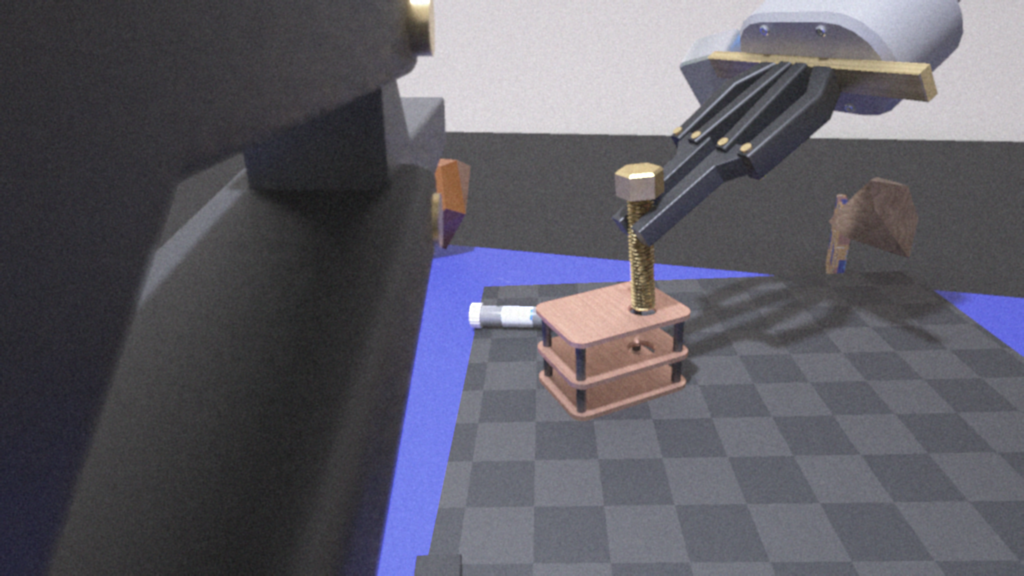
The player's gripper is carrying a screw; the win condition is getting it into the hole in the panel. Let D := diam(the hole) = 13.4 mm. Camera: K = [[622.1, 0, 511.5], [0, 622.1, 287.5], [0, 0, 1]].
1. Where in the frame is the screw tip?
(643, 305)
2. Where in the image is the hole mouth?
(642, 308)
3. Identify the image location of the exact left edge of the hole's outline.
(629, 308)
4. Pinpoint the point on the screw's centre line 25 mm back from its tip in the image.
(641, 259)
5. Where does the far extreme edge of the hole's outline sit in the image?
(642, 303)
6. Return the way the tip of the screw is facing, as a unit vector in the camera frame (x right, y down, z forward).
[0.12, 0.89, 0.43]
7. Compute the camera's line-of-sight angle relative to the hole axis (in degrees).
63
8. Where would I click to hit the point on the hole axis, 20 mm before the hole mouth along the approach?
(643, 272)
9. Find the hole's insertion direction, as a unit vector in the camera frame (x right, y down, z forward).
[0.06, 0.91, 0.42]
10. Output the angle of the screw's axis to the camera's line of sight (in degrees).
62
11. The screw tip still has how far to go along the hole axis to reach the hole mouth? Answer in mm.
2.7 mm
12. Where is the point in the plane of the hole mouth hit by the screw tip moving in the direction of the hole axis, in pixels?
(643, 310)
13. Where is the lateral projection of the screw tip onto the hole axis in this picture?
(642, 304)
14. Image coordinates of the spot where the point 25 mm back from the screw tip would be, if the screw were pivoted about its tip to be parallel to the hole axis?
(644, 259)
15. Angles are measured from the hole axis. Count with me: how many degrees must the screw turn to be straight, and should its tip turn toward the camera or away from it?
2 degrees, toward the camera.
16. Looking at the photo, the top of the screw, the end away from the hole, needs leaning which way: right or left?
right
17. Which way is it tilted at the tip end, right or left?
right
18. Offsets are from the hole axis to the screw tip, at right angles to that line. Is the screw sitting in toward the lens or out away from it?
in
